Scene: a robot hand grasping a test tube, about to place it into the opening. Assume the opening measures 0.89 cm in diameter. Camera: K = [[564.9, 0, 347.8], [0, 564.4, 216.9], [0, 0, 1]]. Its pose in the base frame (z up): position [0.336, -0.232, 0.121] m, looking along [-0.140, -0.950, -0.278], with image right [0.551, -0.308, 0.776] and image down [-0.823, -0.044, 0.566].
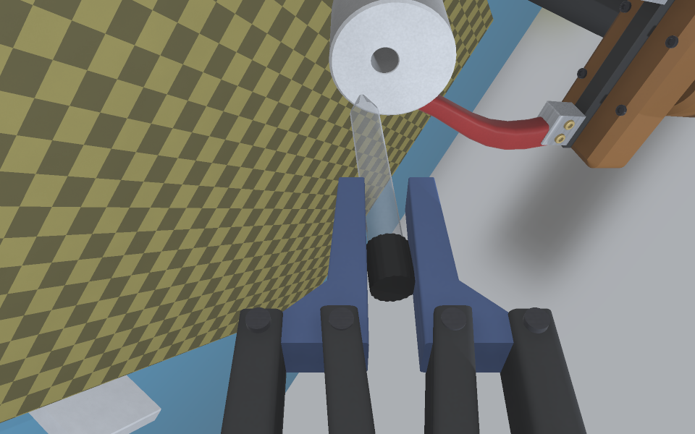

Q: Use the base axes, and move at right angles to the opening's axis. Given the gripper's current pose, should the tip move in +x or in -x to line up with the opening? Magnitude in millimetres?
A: +x, 3.3 mm
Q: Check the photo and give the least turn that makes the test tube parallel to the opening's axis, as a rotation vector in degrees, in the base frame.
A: [-7, -1, -4]
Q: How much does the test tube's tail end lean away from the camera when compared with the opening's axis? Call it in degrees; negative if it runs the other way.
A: +7
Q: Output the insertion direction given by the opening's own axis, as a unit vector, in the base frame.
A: [0.46, -0.66, -0.59]
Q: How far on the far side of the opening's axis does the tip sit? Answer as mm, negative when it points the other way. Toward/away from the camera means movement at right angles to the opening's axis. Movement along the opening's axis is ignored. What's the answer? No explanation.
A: -2.1
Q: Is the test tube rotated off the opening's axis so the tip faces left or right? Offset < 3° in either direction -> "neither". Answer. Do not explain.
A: left
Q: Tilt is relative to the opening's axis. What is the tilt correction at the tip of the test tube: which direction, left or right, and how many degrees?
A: Right, 4°
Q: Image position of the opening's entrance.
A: [384, 60]
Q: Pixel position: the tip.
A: [361, 97]
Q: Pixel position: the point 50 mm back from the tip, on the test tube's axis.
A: [384, 233]
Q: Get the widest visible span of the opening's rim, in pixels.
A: 28 px
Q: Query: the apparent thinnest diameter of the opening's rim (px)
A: 25 px
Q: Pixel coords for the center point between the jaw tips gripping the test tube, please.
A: [385, 194]
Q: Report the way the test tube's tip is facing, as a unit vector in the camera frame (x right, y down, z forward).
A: [-0.09, -0.76, 0.64]
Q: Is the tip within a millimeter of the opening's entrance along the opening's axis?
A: no
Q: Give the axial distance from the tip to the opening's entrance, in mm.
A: 24.3 mm
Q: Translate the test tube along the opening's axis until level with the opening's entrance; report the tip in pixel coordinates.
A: [360, 56]
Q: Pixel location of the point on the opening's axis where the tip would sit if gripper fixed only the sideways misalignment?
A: [388, 101]
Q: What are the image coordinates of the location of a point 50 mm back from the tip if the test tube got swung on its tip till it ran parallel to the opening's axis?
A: [365, 217]
